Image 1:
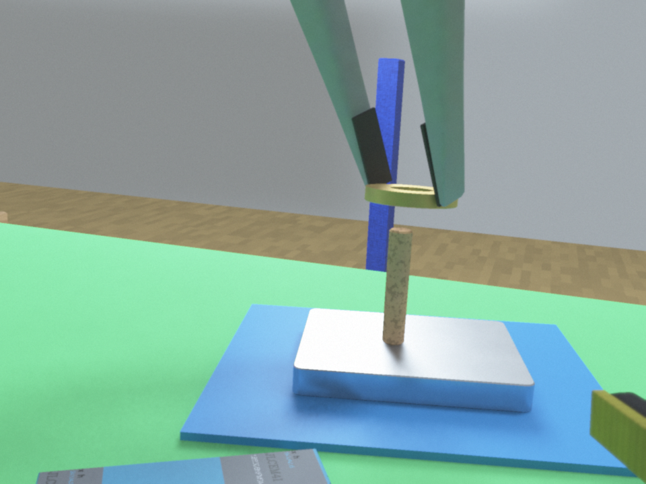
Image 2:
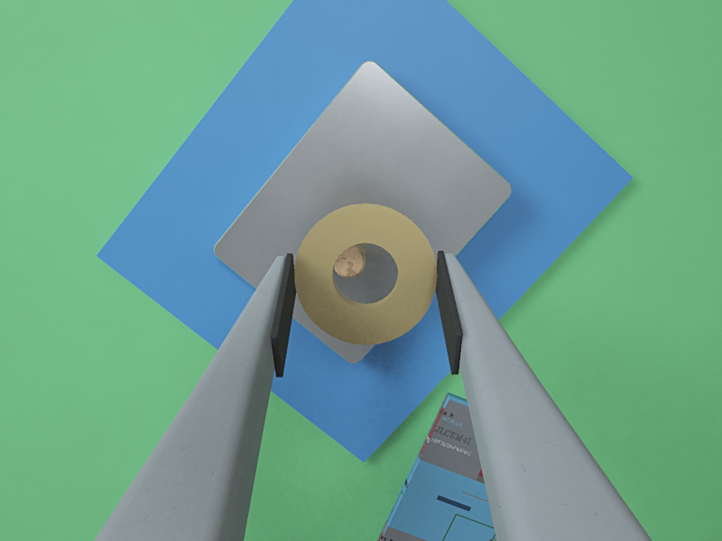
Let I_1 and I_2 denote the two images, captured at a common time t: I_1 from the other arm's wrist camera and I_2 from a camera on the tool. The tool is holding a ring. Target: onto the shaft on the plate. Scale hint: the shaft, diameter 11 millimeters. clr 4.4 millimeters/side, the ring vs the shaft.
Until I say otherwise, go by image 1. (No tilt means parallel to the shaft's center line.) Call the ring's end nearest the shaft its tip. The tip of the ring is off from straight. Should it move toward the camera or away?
away
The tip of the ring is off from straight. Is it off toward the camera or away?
toward
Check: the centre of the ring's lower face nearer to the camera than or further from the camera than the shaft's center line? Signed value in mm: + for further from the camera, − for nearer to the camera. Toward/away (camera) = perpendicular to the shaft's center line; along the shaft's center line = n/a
-4.3
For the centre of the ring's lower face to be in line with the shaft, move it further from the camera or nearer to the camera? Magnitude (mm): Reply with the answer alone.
further, 4.3 mm
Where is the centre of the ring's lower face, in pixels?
(410, 202)
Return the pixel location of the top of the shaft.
(401, 229)
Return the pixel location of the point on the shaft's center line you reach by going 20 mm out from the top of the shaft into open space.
(404, 187)
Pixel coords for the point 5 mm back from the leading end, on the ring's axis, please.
(411, 192)
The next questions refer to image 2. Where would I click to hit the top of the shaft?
(348, 262)
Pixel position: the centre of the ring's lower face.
(365, 272)
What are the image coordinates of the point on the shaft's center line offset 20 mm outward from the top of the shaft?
(347, 275)
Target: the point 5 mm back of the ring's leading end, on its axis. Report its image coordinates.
(365, 275)
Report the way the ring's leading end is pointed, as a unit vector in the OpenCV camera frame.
[0.03, -0.16, 0.99]
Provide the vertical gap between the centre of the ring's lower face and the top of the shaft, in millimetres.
13.8 mm
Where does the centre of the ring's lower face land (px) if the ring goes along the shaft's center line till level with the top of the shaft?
(365, 263)
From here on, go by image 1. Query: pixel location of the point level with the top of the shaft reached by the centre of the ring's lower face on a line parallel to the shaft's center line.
(408, 231)
